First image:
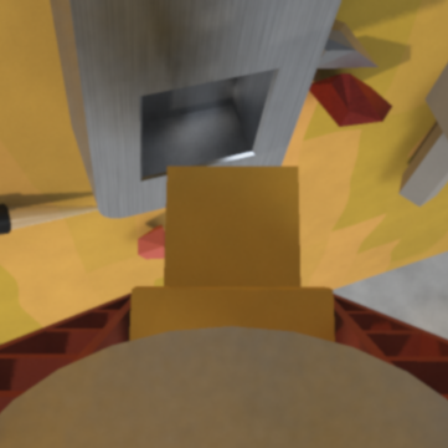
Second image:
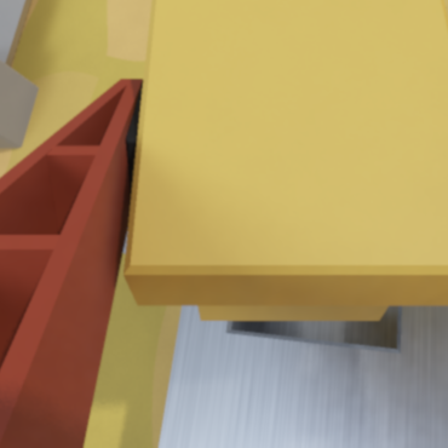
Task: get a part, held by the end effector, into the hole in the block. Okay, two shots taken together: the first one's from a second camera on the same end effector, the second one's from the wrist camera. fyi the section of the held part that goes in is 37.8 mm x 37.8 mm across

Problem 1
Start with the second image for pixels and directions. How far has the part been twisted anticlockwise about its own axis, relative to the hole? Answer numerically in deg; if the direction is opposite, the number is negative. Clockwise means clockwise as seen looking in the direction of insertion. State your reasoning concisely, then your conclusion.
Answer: Across its leading end, its midline runs from [203, 235] to [369, 235]
Matched to the hole, that would run from [205, 222] to [369, 248]
So it's rolled about 9° anticlockwise
Answer: 9

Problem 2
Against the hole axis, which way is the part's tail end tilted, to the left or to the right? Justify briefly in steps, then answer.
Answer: Leading end at [286, 235]
50 mm back along its center line: [303, 121]
If it were straight, that would be at [199, 162]
The difference has a component of 98.7 px to the right
At about 5.8 px/mm, that's 98.7 / 5.8 = 17.0 mm
Its tail end leans asin(17.0 / 50) = 20° that way, so its leading end points to the left
Answer: right

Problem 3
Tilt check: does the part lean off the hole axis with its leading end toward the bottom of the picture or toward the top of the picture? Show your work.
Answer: Leading end at [286, 235]
50 mm back along its center line: [303, 121]
If it were straight, that would be at [199, 162]
The difference has a component of 34.2 px toward the top of the picture
At about 5.66 px/mm, that's 34.2 / 5.66 = 6.0 mm
Its tail end leans asin(6.0 / 50) = 7° that way, so its leading end points toward the bottom of the picture
Answer: down

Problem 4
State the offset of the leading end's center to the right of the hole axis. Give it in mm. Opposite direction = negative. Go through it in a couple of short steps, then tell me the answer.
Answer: Leading end at [286, 235], hole at [316, 252]
Gap along the axis ≈ 26.4 mm
Pushed straight in, it lands at [315, 259]
Its miss has a component of 1.4 px to the left
Scale that way ≈ 3.73 px/mm
Offset = 1.4 / 3.73 = 0.4 mm
Answer: -0.4

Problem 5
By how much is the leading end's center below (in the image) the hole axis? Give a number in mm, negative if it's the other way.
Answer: 1.9

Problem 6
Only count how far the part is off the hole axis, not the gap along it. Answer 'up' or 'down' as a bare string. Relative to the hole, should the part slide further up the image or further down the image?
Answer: up

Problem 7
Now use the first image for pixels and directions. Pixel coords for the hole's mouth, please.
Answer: [204, 129]

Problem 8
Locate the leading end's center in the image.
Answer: [232, 191]

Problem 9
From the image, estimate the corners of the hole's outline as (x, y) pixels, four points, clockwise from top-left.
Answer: [142, 98], [276, 71], [253, 153], [143, 179]

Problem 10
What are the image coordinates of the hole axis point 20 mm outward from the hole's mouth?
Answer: [224, 178]

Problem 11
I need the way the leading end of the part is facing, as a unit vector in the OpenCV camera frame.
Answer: [0.01, -0.98, 0.21]

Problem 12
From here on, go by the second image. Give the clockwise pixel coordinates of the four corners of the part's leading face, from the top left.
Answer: [206, 161], [360, 161], [379, 320], [200, 320]

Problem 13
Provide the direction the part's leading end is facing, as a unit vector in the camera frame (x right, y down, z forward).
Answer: [0.00, 0.56, 0.83]

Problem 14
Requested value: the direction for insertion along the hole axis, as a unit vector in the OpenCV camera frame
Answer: [0.34, 0.43, 0.83]

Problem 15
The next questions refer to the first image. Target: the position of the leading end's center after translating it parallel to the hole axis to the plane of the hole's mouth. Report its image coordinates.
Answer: [205, 125]

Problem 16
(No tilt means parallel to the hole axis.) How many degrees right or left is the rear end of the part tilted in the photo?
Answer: 21° left.

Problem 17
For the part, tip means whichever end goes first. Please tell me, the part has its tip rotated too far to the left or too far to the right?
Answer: Too far to the right.
